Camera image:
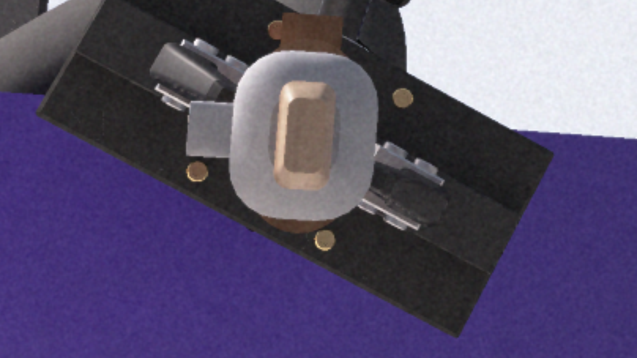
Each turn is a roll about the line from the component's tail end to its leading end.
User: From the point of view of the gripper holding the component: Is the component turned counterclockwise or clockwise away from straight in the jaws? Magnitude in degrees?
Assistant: Clockwise, 25°

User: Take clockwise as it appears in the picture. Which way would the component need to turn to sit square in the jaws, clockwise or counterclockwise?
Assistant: Clockwise

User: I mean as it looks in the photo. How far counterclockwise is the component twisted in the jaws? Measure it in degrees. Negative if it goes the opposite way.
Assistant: +25
